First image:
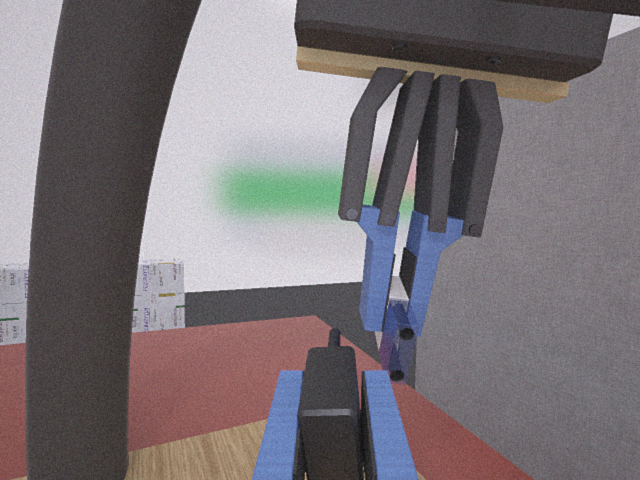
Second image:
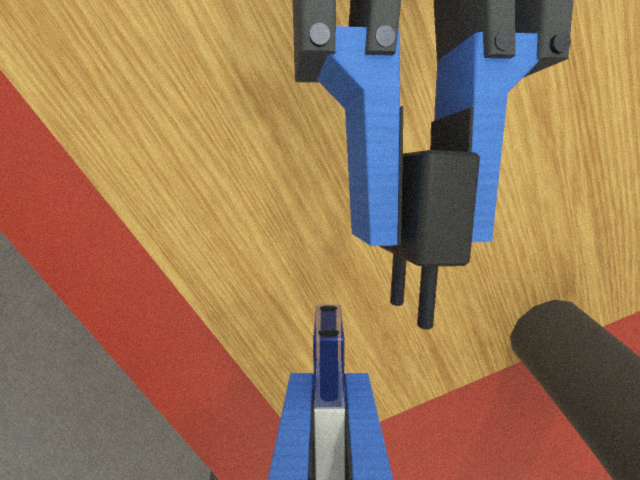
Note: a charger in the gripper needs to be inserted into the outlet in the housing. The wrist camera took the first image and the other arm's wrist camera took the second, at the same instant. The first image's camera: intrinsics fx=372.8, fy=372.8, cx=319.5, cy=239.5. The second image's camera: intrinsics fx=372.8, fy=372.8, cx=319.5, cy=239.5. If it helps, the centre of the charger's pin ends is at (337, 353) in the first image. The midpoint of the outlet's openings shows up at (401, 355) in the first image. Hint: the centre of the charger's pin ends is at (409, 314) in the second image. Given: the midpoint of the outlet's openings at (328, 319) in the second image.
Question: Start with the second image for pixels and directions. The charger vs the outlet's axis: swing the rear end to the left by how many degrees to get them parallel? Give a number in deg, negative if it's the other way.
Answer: +3

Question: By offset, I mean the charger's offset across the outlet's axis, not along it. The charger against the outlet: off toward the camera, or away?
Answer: away

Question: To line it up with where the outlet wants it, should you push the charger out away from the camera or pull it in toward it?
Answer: Pull in

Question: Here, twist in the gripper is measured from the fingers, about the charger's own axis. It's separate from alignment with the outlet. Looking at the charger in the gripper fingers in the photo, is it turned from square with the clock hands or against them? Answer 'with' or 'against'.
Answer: against

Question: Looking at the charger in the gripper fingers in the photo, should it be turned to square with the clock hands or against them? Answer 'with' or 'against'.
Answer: with

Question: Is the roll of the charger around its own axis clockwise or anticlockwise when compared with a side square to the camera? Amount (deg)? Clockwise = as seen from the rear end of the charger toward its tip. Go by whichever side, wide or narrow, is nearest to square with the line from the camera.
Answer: 27 deg anticlockwise

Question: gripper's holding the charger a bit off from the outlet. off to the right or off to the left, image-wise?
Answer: to the right

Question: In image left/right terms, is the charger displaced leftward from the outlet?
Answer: No

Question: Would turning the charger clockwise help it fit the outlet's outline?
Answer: Yes.
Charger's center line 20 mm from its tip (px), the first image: (335, 391)
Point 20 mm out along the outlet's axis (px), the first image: (412, 393)
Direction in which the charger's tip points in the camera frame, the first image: [0.07, -0.33, 0.94]
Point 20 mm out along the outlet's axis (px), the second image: (327, 252)
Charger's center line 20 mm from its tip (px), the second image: (414, 249)
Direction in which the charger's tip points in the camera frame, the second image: [-0.03, 0.99, 0.16]
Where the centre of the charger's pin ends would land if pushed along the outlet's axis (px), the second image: (409, 315)
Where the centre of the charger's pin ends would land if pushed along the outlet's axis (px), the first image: (337, 353)

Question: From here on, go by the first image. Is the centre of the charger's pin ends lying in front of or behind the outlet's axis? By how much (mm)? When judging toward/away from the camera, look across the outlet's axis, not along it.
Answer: 5 mm in front
